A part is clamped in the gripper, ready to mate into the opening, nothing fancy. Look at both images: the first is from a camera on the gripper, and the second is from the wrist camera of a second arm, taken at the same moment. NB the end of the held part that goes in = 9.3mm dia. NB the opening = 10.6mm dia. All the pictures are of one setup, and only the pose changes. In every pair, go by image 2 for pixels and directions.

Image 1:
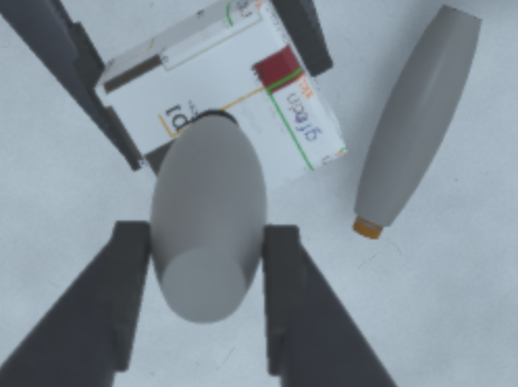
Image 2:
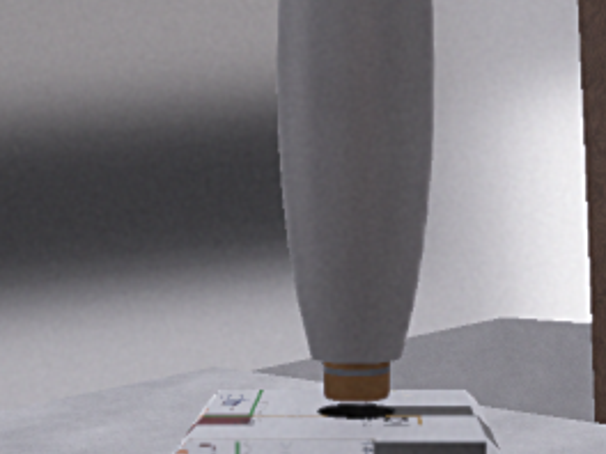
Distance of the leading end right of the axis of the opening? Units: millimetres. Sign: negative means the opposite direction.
0

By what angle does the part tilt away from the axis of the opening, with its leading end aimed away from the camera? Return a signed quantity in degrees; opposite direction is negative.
0

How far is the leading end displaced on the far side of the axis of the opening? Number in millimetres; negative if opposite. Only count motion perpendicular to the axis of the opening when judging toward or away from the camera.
0

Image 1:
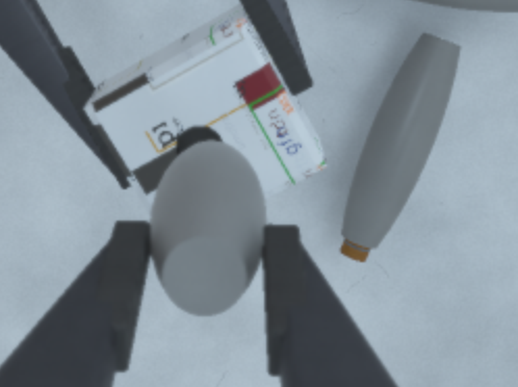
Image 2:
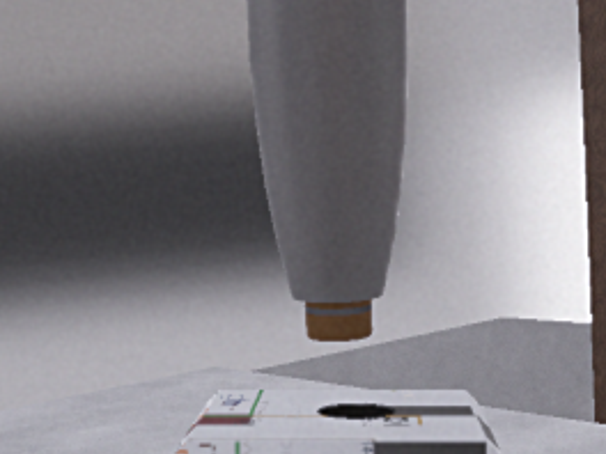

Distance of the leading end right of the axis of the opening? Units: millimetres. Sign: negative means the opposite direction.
-2

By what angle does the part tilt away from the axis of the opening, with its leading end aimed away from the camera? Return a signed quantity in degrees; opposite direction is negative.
3

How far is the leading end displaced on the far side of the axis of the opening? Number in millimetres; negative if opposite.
2

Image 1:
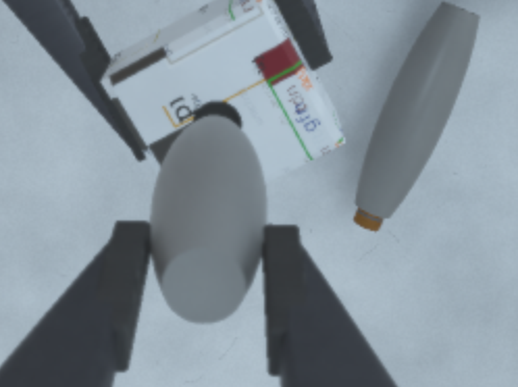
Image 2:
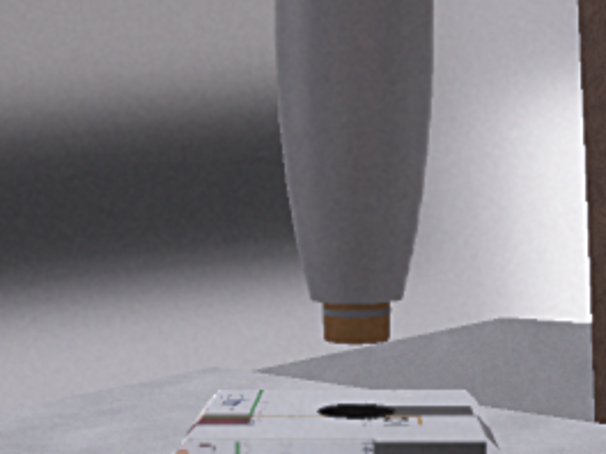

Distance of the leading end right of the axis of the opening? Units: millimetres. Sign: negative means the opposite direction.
0

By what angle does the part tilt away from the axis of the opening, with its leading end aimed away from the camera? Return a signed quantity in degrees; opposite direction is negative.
0

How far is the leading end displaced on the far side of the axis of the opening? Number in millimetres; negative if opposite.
0
